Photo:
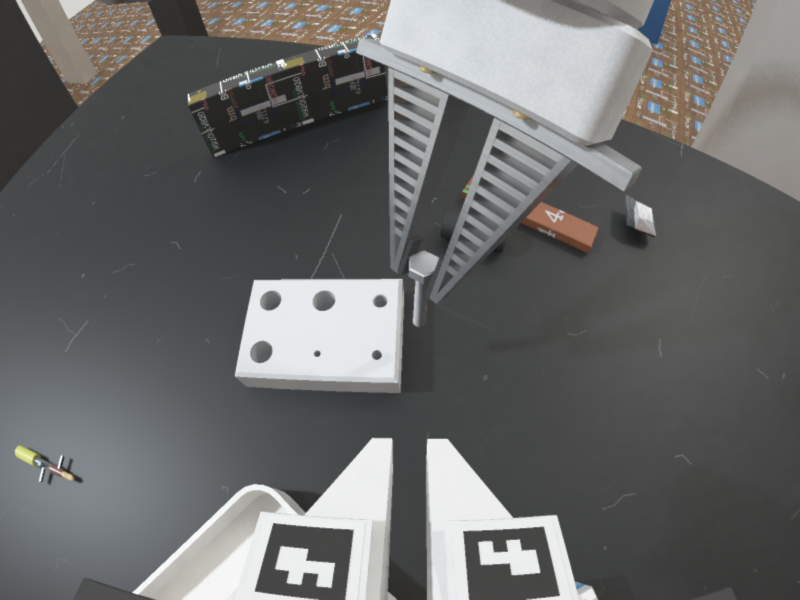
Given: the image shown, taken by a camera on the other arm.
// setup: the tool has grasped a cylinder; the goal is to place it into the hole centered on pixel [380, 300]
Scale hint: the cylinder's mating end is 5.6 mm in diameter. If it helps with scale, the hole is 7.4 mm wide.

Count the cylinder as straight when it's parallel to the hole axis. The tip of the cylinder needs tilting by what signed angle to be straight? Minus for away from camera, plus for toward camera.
-5°
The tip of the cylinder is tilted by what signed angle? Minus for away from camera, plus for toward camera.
+5°
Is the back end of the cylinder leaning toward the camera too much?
No
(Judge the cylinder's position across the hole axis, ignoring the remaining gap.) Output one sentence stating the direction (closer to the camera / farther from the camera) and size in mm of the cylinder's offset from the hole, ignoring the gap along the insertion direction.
The cylinder is 23.8 mm closer to the camera.
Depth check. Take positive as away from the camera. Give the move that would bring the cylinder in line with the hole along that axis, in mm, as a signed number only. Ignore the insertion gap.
+23.8
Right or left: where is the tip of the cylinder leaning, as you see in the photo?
left
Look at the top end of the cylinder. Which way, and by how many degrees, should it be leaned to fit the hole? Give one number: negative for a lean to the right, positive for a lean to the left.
+5°
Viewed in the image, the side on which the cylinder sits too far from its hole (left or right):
Right
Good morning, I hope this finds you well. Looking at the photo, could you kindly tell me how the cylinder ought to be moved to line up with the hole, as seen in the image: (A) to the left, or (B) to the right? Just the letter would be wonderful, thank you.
A
